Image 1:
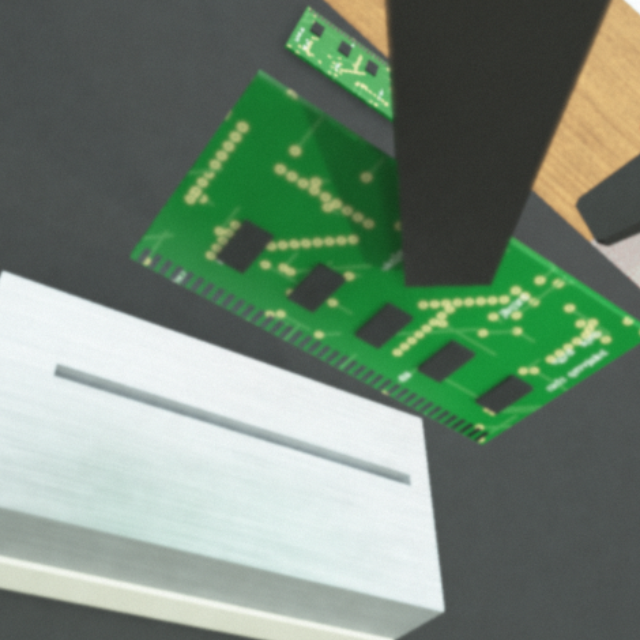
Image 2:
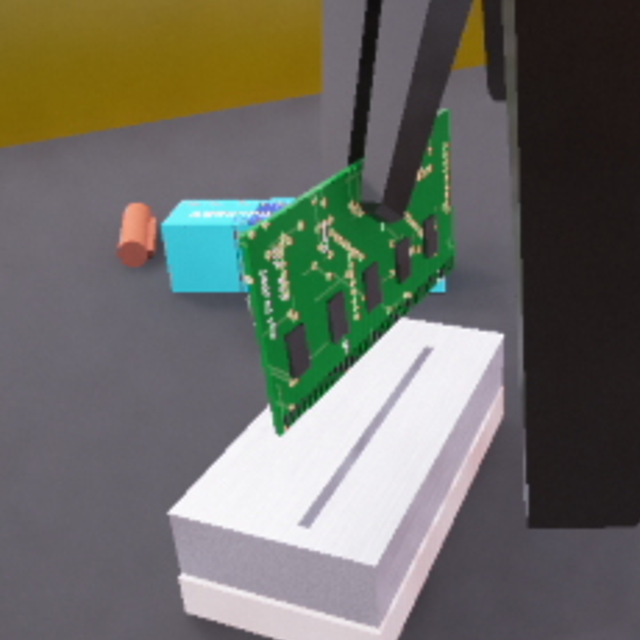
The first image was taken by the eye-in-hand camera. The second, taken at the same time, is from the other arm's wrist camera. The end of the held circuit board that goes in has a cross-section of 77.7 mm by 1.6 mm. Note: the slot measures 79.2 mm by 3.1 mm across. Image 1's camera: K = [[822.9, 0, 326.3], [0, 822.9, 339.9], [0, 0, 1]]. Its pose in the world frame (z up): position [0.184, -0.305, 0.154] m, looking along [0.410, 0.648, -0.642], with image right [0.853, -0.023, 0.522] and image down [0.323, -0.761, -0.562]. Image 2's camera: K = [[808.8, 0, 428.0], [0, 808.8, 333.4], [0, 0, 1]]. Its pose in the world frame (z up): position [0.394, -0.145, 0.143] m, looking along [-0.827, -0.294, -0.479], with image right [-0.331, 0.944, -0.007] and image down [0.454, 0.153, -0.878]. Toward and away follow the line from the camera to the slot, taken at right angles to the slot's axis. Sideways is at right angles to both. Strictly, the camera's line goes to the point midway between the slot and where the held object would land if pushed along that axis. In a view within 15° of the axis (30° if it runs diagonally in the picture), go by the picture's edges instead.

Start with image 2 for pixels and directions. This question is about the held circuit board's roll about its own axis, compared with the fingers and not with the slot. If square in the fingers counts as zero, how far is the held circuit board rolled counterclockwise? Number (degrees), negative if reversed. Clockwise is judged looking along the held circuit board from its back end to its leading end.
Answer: -7

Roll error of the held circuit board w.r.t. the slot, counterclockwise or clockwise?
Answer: clockwise

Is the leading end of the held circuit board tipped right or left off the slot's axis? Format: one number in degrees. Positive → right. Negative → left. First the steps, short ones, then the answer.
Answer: Leading end at (378, 338)
30 mm back along its center line: (366, 215)
If it were straight, that would be at (373, 213)
The difference has a component of 6.7 px left
At about 4.8 px/mm, that's 6.7 / 4.8 = 1.4 mm
Its back end leans asin(1.4 / 30) = 3° that way, so its leading end points right
=> 3

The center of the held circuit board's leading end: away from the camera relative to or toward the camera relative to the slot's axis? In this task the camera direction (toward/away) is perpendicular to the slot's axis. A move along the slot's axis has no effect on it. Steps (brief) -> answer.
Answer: Image 2: leading end at (378, 338), slot at (377, 421)
Image 1: leading end at (322, 357), slot at (250, 430)
Let g be the gap along the axis, d the offset away from image 2's camera, and s the offset to the right in image 2
s ≈ 1.2 mm
In image 2 it looks 18.7 mm out along the axis: 0.82 g + 0.57 d = 18.7
In image 1 it looks 18.6 mm out along the axis: 0.67 g - 0.62 d + 0.41 s = 18.6
Solving: g = 24.6 mm, d = -2.6 mm
=> toward

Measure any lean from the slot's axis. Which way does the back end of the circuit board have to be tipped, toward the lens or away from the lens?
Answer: Away from the lens
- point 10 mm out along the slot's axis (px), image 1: (274, 404)
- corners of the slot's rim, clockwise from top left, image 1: (58, 363), (408, 474), (410, 486), (55, 376)
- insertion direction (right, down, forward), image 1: [-0.52, 0.56, 0.64]
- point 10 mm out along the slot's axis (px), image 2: (375, 387)
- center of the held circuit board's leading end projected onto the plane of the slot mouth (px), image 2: (382, 427)
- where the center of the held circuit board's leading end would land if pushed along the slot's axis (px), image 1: (259, 424)
